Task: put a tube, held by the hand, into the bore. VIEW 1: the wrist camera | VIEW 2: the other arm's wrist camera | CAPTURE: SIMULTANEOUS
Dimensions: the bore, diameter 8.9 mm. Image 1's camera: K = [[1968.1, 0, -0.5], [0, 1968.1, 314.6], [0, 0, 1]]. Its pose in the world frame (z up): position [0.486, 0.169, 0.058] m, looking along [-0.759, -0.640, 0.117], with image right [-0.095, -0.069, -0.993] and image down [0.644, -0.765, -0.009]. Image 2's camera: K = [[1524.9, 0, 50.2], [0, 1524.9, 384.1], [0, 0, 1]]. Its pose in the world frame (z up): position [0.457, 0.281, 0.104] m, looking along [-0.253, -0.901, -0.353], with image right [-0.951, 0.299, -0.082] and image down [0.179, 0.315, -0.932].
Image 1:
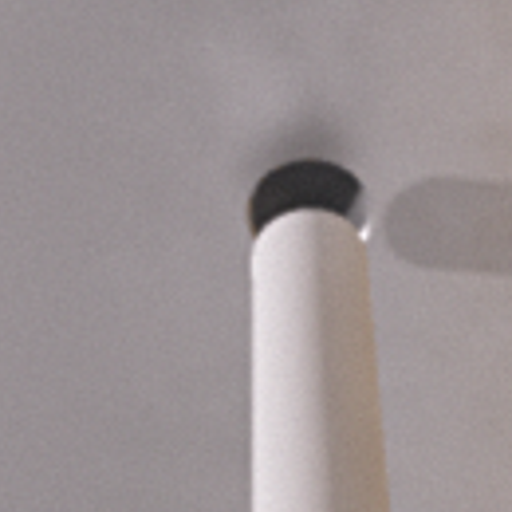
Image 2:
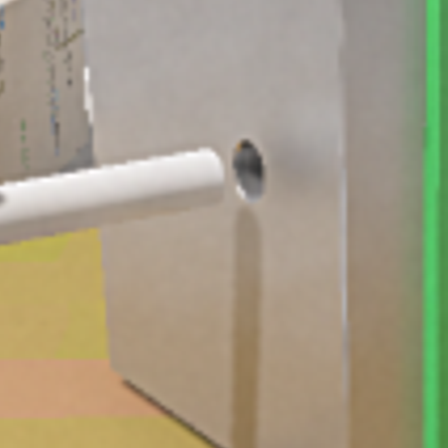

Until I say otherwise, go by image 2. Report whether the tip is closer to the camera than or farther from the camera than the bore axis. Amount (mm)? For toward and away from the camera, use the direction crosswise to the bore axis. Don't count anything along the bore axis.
Closer, 0.1 mm
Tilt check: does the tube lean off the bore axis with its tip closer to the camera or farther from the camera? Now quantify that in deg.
0°
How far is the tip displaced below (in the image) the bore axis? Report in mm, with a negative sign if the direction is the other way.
-0.1
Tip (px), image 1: [309, 257]
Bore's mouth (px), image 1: [309, 212]
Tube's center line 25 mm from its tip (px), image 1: [320, 482]
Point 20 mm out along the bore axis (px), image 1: [317, 374]
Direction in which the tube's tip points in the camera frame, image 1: [0.10, -0.58, 0.81]
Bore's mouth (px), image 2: [248, 171]
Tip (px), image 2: [211, 177]
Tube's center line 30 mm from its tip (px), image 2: [18, 212]
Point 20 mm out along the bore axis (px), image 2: [124, 194]
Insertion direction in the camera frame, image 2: [0.92, -0.20, 0.33]
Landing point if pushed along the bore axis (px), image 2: [249, 170]
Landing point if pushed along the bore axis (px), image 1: [307, 211]
